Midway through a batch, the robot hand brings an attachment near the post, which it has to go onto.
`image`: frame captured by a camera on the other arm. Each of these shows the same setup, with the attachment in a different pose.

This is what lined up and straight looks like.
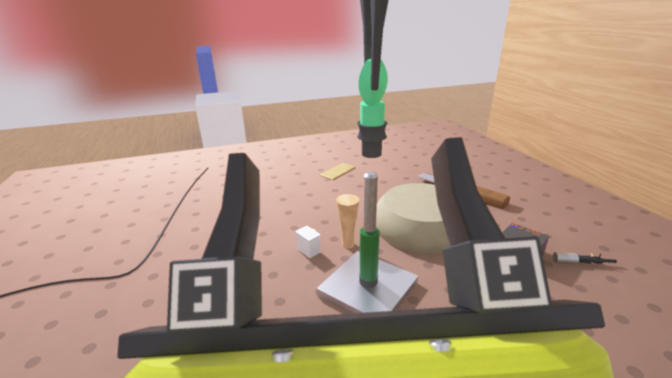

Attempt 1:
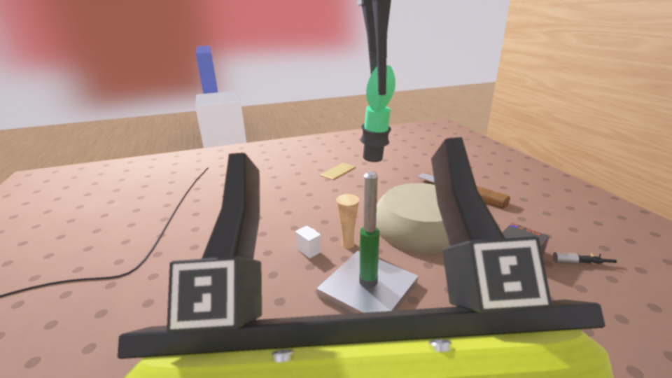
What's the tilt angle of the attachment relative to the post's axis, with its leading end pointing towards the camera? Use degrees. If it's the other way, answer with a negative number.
-3.8

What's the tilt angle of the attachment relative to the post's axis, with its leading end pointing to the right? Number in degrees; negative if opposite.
-4.8

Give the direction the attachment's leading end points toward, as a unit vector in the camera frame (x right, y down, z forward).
[-0.05, 0.85, 0.52]

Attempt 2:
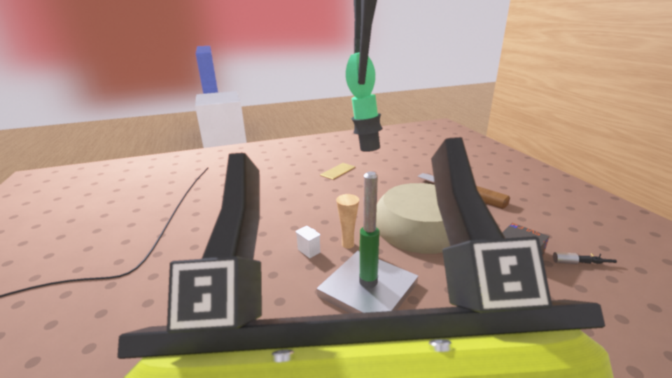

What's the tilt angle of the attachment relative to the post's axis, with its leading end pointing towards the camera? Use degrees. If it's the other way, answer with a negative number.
4.2

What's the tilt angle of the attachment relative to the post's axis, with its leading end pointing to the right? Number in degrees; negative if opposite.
8.3

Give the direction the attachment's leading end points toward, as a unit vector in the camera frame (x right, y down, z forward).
[0.16, 0.91, 0.37]

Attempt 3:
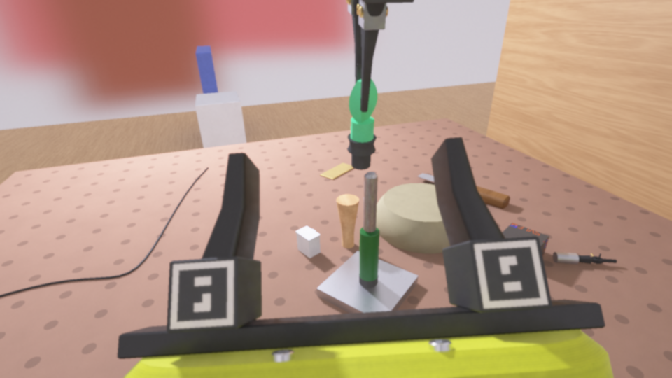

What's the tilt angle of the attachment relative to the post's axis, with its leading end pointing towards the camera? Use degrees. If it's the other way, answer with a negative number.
-7.3

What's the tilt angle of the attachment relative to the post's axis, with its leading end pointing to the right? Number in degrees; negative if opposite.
-1.6

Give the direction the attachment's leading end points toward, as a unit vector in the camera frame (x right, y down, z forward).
[0.01, 0.82, 0.57]

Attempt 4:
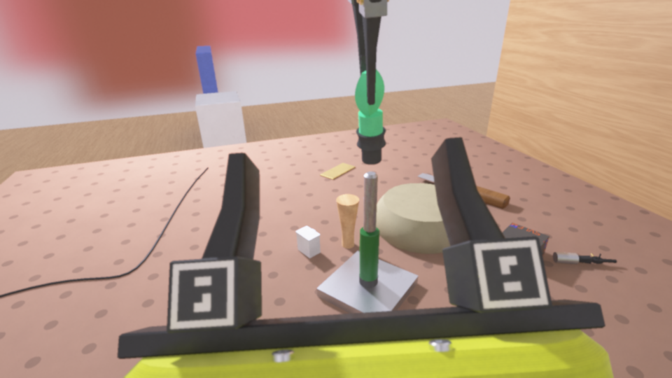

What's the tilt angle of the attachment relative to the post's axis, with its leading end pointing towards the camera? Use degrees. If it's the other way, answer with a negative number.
-8.5

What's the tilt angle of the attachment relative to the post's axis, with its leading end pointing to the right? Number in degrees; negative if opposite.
2.5

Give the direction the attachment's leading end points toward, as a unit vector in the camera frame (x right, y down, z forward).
[0.08, 0.81, 0.58]

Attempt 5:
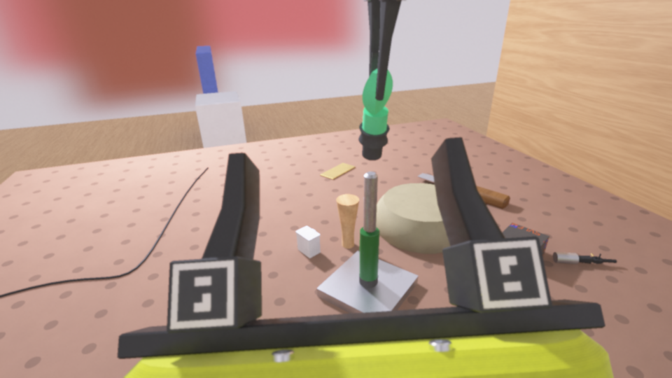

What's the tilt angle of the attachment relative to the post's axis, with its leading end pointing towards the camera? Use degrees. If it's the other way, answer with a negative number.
-16.6

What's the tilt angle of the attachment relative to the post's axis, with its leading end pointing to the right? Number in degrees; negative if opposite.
-3.1

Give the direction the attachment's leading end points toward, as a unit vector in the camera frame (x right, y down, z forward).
[0.00, 0.72, 0.69]

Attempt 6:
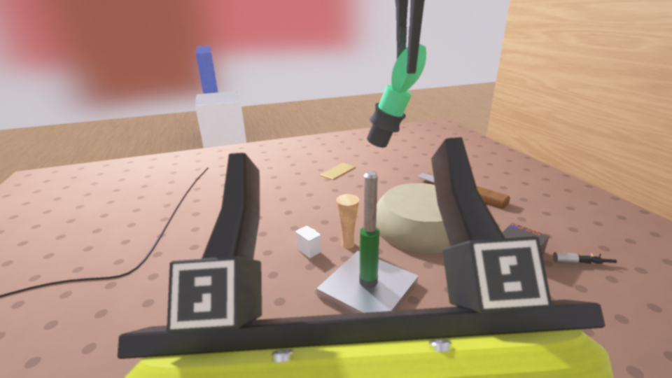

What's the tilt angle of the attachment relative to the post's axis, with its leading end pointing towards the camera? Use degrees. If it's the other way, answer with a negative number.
-4.1

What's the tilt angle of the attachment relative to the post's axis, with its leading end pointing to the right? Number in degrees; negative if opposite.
-20.2

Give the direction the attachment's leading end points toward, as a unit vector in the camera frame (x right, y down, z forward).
[-0.32, 0.79, 0.52]

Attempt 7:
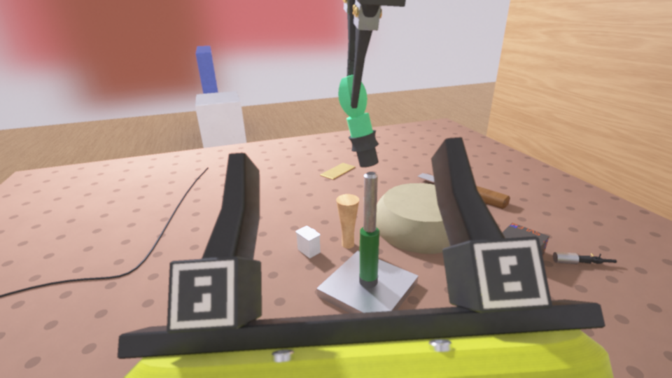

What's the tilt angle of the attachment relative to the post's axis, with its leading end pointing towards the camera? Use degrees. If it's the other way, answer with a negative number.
7.3

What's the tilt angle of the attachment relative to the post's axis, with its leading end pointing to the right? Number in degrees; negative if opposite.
14.1

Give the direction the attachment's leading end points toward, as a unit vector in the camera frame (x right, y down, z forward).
[0.25, 0.92, 0.31]
